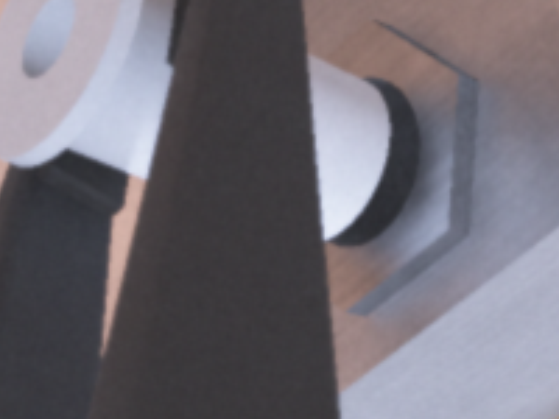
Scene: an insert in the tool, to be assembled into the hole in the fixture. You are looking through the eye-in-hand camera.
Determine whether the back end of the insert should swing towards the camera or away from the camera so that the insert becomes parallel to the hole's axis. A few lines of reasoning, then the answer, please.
If it were straight, the insert would be seen about 48° from end-on
It's seen about 54° from end-on
Its back end leans 54 - 48 = 6° away from the camera, so its leading end points towards the camera
Answer: Towards
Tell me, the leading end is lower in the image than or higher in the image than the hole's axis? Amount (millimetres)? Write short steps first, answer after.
Leading end at (330, 159), hole at (357, 161)
Gap along the axis ≈ 2.9 mm
Pushed straight in, it lands at (351, 165)
Its miss has a component of 5.6 px down in the image
Scale that way ≈ 10.06 px/mm
Offset = 5.6 / 10.06 = 0.6 mm
Answer: 0.6 mm lower
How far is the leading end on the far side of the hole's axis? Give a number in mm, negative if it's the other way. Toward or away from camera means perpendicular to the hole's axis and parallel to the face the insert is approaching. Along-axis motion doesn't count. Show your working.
Leading end at (330, 159), hole at (357, 161)
Gap along the axis ≈ 2.9 mm
Pushed straight in, it lands at (351, 165)
Its miss has a component of 4.4 px away from the camera
Scale that way ≈ 6.79 px/mm
Offset = 4.4 / 6.79 = 0.6 mm
Answer: +0.6
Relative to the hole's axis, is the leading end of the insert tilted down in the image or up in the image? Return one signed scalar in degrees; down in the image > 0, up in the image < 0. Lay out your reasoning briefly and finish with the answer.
Leading end at (330, 159)
30 mm back along its center line: (79, 49)
If it were straight, that would be at (83, 92)
The difference has a component of 41.2 px up in the image
At about 11.42 px/mm, that's 41.2 / 11.42 = 3.6 mm
Its back end leans asin(3.6 / 30) = 7° that way, so its leading end points down in the image
Answer: +7
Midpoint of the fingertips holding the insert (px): (161, 27)
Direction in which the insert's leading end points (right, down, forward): [0.74, 0.40, 0.54]
